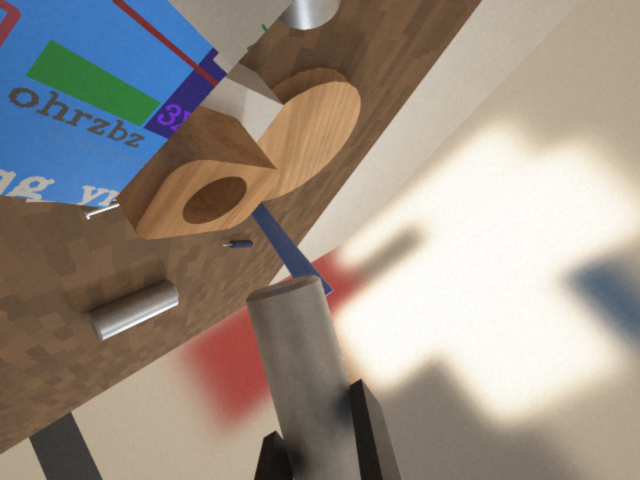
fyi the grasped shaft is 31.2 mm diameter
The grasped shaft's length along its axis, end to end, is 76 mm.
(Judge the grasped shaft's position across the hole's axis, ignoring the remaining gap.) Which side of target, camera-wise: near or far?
Near.

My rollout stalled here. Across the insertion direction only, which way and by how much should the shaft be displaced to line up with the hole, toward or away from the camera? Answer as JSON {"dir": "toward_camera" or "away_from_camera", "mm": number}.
{"dir": "away_from_camera", "mm": 3.6}

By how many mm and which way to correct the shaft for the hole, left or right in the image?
2.5 mm left

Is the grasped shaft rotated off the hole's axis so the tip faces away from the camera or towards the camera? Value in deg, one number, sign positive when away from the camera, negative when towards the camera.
-14

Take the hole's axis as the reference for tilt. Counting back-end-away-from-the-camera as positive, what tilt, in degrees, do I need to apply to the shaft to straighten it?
-14 degrees

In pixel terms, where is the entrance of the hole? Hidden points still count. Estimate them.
(216, 201)

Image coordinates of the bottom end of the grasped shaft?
(282, 284)

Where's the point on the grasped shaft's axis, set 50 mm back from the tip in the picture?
(315, 404)

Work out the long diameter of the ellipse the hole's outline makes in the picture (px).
72 px

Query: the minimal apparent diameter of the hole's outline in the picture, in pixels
35 px

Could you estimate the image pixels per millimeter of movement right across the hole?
2.3

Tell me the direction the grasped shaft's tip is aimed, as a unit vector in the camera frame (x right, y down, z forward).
[-0.28, -0.96, 0.04]

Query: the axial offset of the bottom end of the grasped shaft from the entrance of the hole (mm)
48.6 mm

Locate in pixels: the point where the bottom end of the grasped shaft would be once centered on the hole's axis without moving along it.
(277, 288)

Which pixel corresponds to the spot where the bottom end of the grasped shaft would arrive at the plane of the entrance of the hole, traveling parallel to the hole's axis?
(219, 195)
